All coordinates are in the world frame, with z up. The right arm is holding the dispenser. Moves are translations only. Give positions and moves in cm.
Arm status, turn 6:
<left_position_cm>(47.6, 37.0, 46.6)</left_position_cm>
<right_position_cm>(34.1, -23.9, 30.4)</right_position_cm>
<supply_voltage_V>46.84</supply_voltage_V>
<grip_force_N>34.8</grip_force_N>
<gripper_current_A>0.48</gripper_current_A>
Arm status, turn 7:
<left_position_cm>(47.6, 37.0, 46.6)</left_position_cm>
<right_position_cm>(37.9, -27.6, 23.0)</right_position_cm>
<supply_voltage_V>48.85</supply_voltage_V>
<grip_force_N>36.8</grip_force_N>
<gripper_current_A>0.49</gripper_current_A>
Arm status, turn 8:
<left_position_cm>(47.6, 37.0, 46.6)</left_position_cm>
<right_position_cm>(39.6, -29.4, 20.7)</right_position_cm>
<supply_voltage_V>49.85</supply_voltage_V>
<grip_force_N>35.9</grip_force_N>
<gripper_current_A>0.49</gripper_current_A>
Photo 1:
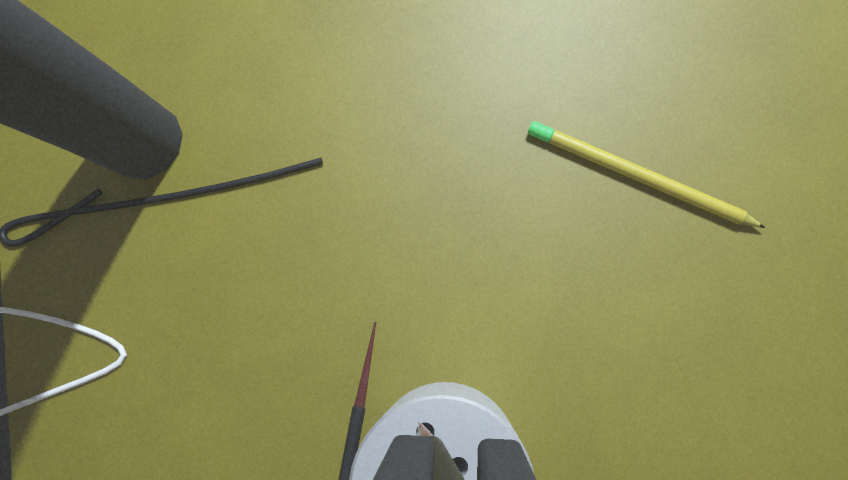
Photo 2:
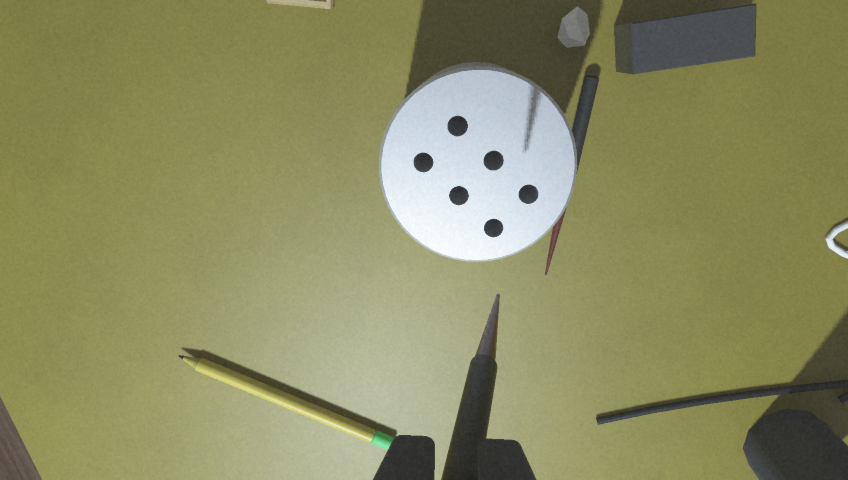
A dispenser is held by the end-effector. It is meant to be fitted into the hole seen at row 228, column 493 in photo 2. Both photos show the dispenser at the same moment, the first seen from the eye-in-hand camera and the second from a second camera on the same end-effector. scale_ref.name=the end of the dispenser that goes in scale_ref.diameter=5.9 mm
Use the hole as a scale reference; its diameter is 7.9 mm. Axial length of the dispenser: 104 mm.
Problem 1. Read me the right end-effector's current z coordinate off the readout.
20.7
